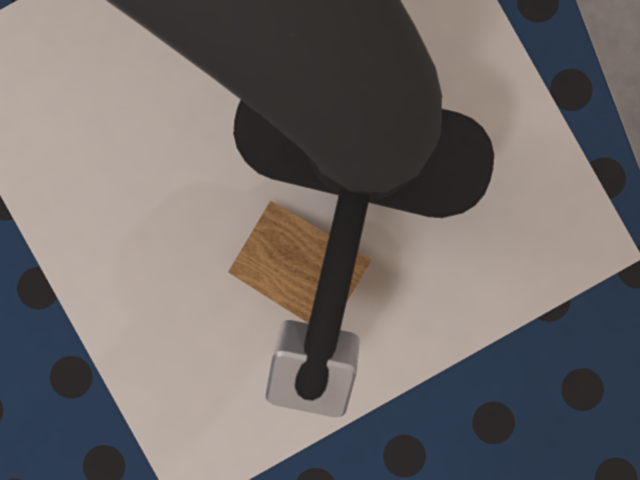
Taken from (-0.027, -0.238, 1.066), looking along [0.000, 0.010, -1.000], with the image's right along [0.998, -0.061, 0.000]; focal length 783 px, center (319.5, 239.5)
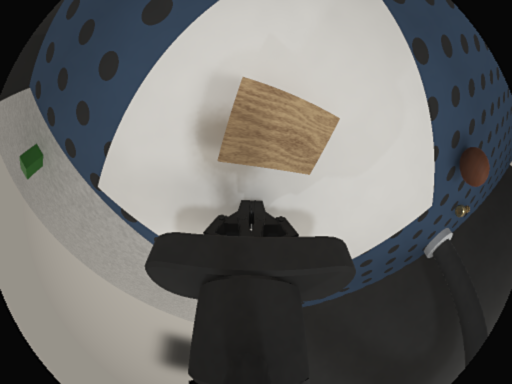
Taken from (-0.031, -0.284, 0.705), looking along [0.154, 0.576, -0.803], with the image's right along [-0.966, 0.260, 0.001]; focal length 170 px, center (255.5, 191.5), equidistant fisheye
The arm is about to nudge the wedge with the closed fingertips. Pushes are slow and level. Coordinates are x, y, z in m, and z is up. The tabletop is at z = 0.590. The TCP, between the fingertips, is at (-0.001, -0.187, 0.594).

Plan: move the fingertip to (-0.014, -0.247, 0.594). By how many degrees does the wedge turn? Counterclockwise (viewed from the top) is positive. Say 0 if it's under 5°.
-12
